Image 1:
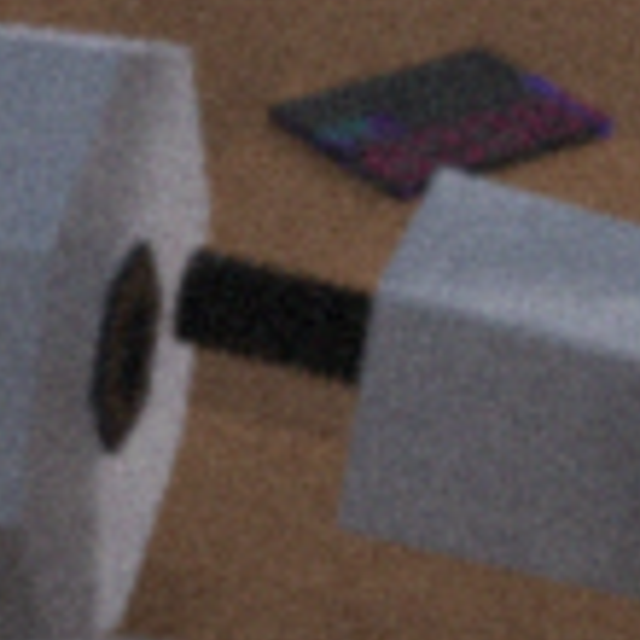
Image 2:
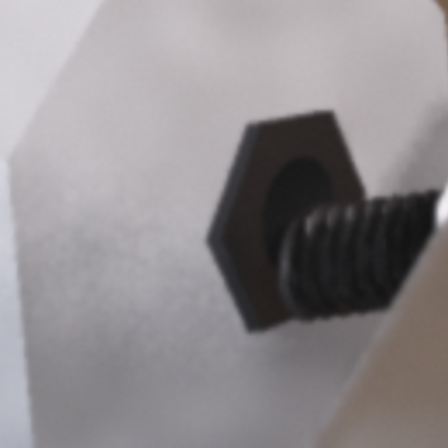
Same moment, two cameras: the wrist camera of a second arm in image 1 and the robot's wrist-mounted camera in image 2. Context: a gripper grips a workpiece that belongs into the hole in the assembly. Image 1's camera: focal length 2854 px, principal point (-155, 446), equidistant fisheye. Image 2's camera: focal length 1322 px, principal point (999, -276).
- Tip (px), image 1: (186, 293)
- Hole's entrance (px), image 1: (134, 349)
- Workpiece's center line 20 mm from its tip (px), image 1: (441, 359)
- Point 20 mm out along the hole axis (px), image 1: (389, 390)
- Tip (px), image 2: (308, 262)
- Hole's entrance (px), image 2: (300, 214)
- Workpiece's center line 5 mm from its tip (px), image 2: (377, 253)
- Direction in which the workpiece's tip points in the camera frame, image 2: [-0.99, 0.14, 0.02]
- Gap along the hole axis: 4 mm
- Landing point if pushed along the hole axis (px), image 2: (256, 267)
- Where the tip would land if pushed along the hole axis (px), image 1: (135, 285)
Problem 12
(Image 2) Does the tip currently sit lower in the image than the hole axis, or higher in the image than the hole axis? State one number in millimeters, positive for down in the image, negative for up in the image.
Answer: 3
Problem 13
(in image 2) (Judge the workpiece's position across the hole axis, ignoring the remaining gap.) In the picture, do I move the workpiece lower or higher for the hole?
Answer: Move it higher in the picture.
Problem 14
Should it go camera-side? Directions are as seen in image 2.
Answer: No.
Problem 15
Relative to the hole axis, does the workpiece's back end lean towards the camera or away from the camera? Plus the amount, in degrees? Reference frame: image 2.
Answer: 5.4° away
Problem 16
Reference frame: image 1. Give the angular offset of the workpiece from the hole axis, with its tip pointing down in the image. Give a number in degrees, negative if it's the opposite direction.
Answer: -5.6
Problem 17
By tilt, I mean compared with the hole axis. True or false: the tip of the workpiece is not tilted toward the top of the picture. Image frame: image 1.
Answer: False
